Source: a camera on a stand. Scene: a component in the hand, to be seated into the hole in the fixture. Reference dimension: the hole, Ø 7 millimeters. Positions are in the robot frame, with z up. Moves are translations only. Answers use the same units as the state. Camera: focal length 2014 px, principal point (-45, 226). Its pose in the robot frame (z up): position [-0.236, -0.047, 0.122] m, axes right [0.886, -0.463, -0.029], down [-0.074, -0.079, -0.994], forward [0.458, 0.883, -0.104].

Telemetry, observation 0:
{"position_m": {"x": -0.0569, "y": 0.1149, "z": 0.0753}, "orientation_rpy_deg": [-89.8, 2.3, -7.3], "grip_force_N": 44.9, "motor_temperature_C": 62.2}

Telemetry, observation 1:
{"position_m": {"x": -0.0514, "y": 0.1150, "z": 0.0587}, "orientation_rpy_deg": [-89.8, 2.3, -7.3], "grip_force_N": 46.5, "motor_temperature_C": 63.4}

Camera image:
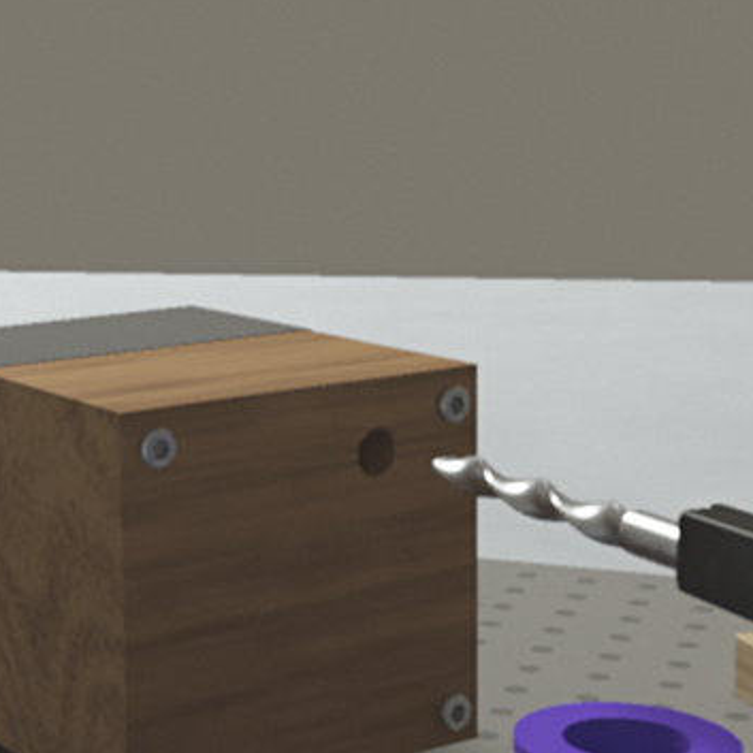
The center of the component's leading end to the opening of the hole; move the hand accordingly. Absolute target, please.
{"x": -0.0540, "y": 0.1273, "z": 0.0586}
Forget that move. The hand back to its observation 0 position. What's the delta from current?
{"x": -0.0055, "y": -0.0001, "z": 0.0166}
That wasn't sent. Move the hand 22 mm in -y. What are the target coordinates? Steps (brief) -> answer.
Now at {"x": -0.0514, "y": 0.1150, "z": 0.0587}
Move by {"x": 0.0000, "y": -0.0220, "z": 0.0000}
x: -0.0514 + 0.0000 = -0.0514
y: 0.1150 - 0.0220 = 0.0930
z: 0.0587 + 0.0000 = 0.0587
Answer: {"x": -0.0514, "y": 0.0930, "z": 0.0587}
